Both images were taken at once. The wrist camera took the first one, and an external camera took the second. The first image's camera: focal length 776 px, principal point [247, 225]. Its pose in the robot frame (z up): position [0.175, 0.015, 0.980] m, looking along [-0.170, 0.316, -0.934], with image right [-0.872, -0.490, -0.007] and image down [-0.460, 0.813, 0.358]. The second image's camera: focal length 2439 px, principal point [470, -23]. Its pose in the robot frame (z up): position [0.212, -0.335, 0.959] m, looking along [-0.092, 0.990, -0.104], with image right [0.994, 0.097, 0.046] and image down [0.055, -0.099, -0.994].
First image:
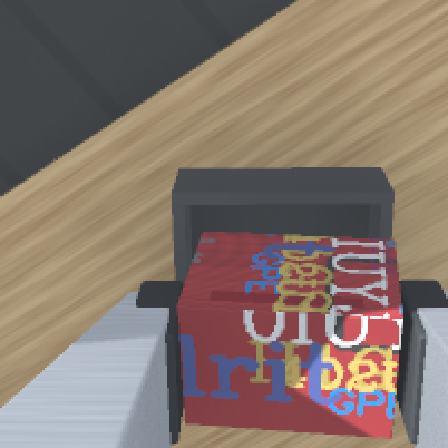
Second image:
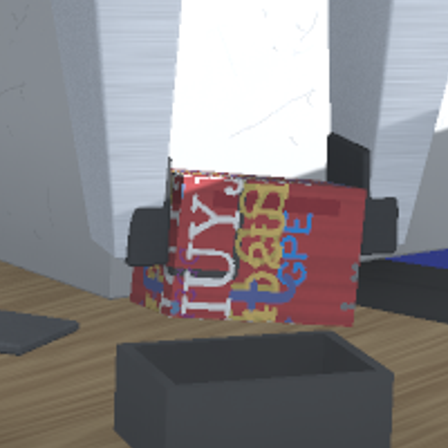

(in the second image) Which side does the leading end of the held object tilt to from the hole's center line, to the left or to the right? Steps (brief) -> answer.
Leading end at [240, 314]
20 mm back along its center line: [252, 195]
If it were straight, that would be at [244, 197]
The difference has a component of 7.6 px to the right
At about 5.96 px/mm, that's 7.6 / 5.96 = 1.3 mm
Its back end leans asin(1.3 / 20) = 4° that way, so its leading end points to the left
So: Left
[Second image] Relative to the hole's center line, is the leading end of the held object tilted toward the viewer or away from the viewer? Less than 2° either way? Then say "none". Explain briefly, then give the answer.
Leading end at [240, 314]
20 mm back along its center line: [252, 195]
If it were straight, that would be at [244, 197]
The difference has a component of 3.5 px away from the viewer
At about 1.17 px/mm, that's 3.5 / 1.17 = 3.0 mm
Its back end leans asin(3.0 / 20) = 9° that way, so its leading end points toward the viewer
So: Toward
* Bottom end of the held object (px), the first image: [296, 290]
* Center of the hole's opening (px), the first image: [281, 268]
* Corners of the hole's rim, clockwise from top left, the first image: [184, 204], [381, 204], [374, 329], [188, 329]
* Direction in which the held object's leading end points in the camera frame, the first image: [0.12, -0.47, 0.88]
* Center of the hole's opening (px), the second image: [253, 358]
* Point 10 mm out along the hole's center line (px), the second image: [255, 300]
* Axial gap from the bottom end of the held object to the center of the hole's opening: 7.5 mm
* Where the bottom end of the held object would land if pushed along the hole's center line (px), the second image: [238, 357]
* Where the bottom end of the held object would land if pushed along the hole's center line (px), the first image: [294, 273]
